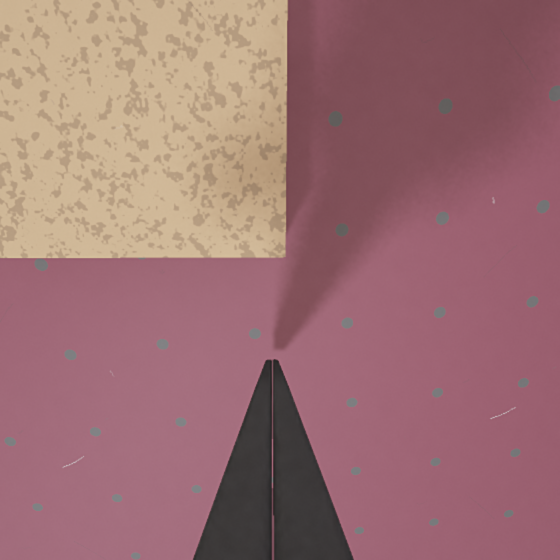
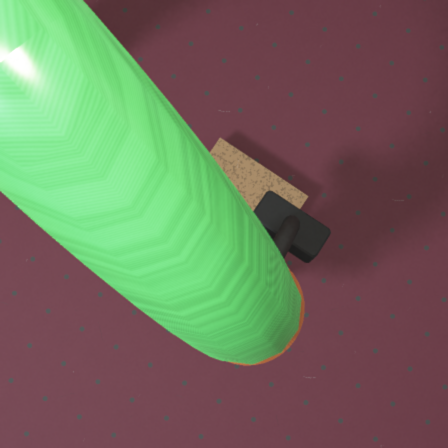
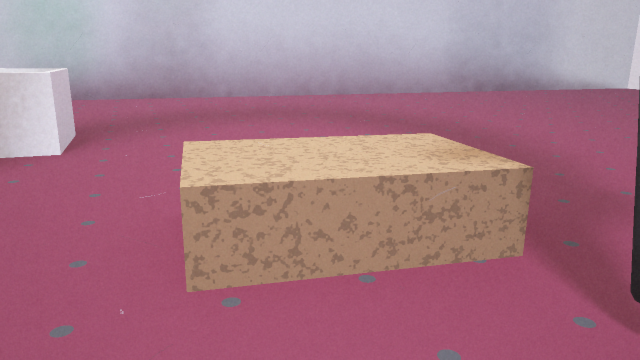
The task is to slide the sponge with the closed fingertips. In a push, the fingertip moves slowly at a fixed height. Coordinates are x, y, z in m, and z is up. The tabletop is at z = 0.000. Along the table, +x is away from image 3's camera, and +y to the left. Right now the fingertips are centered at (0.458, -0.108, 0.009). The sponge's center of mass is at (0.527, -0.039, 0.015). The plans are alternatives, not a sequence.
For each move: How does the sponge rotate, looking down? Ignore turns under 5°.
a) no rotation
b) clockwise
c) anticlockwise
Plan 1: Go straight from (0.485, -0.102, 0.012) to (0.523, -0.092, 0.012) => c
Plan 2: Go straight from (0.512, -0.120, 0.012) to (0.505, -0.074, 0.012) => b
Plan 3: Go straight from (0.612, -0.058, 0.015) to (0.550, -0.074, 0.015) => b
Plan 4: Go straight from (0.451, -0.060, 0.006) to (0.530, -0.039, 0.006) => a
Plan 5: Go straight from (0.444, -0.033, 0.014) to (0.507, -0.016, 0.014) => b
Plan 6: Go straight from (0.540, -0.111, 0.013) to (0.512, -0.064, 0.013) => b
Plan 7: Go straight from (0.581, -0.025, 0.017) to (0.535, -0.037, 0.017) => a
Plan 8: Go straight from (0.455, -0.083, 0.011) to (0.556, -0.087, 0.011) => c
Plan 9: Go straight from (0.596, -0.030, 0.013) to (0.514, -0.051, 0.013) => b
